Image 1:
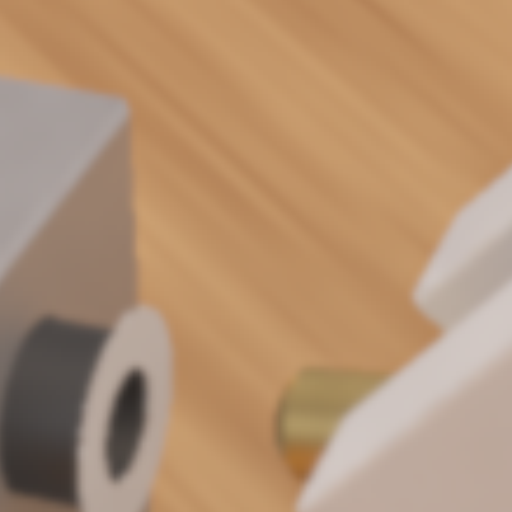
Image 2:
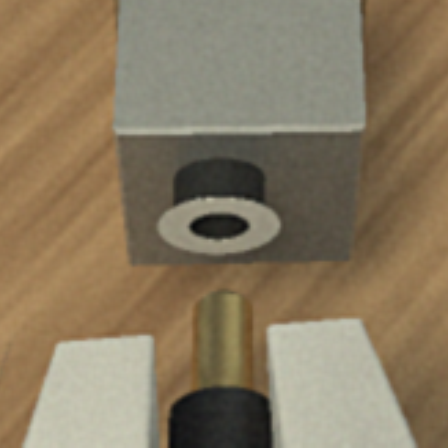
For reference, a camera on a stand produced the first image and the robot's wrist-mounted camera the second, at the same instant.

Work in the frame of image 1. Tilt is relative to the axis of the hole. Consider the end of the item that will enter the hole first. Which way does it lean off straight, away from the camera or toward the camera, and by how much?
Away from the camera, 4°
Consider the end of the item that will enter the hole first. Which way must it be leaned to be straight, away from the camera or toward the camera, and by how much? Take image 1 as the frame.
Toward the camera, 4°
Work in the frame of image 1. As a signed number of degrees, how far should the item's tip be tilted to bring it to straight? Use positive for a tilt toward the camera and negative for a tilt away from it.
+4°
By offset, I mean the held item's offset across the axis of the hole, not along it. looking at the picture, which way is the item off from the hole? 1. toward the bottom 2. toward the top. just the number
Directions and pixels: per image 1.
2
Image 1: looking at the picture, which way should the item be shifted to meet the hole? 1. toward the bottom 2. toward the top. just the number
1
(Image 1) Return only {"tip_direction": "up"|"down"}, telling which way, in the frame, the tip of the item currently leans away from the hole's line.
{"tip_direction": "down"}
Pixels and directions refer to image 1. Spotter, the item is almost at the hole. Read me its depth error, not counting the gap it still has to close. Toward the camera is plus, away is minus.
+0.7 mm
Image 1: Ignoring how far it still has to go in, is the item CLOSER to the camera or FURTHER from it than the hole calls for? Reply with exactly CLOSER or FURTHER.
CLOSER
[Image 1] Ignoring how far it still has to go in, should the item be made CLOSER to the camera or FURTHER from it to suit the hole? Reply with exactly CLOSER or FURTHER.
FURTHER
